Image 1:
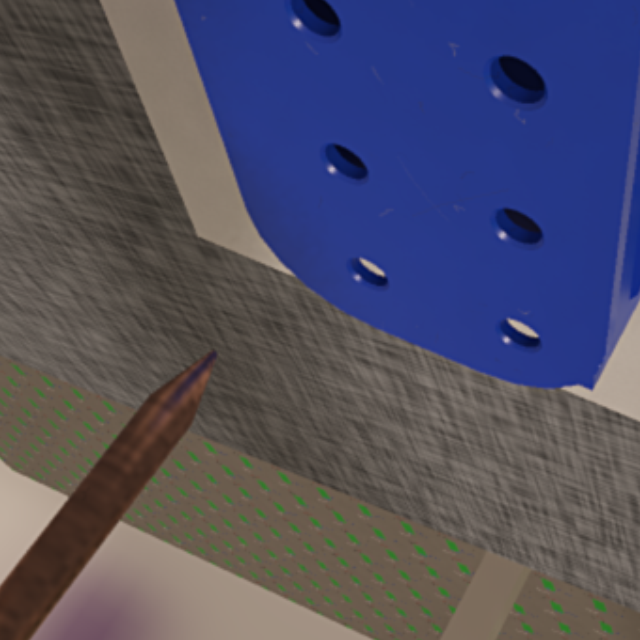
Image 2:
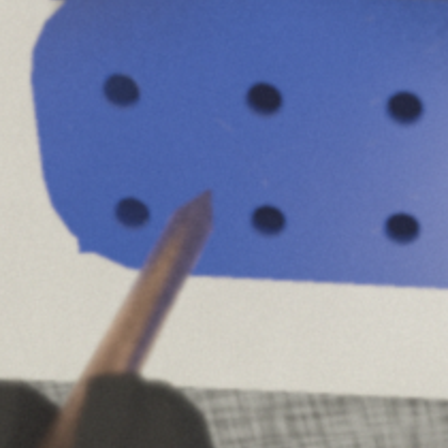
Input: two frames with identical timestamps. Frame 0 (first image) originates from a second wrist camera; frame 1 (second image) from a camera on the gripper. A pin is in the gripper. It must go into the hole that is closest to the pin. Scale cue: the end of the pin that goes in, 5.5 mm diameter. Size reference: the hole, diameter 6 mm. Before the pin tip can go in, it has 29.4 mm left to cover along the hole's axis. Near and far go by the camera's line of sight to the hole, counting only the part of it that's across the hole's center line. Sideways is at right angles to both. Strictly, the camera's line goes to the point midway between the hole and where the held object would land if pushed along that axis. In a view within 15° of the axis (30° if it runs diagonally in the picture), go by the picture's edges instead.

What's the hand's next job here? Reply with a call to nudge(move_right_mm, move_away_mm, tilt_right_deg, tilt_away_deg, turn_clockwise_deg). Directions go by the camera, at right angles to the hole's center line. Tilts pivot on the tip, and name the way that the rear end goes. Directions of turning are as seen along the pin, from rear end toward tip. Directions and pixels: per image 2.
nudge(-0.1, -0.7, -2, 2, 0)
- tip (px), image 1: (214, 352)
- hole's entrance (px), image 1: (344, 164)
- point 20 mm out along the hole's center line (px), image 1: (255, 286)
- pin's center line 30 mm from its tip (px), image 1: (39, 581)
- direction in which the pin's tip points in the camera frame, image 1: [0.48, -0.74, 0.47]
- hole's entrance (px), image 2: (263, 100)
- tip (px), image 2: (208, 191)
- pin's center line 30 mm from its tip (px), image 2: (139, 321)
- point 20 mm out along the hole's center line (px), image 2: (229, 156)
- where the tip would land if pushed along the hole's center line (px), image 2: (262, 103)
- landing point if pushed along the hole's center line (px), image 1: (348, 167)

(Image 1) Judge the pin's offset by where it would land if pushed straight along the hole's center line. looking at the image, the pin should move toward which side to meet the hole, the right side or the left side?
the left side

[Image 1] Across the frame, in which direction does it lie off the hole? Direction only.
right
